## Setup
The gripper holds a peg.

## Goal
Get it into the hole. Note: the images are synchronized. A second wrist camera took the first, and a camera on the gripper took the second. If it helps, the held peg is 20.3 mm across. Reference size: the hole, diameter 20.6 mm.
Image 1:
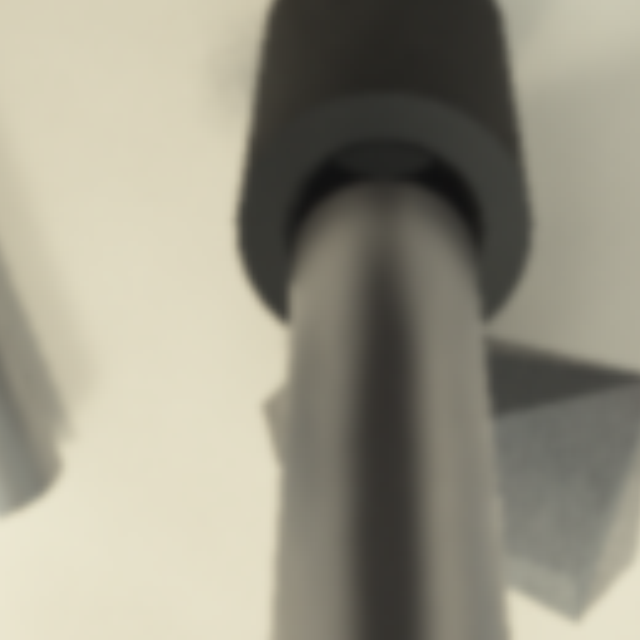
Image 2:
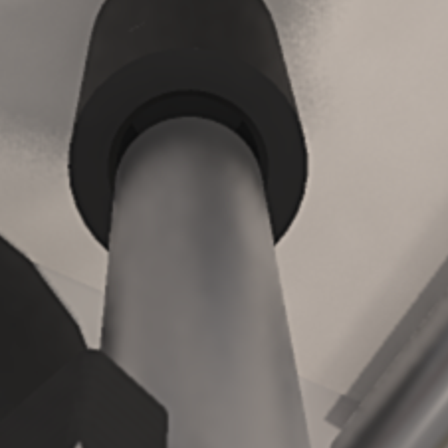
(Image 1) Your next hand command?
It's lined up and straight, so slide it straight in.
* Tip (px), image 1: [384, 262]
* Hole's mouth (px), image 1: [384, 231]
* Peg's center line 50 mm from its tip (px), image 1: [388, 519]
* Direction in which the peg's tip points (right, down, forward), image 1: [-0.01, -0.50, 0.87]
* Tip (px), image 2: [188, 190]
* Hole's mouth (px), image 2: [188, 170]
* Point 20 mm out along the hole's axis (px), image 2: [190, 223]
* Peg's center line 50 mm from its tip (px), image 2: [195, 350]
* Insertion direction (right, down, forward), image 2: [-0.03, -0.55, 0.83]
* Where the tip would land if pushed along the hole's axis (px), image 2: [188, 170]
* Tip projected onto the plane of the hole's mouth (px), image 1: [384, 230]

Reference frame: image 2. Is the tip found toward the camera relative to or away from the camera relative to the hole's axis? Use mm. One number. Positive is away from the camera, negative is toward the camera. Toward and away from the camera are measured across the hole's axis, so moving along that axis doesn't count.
0
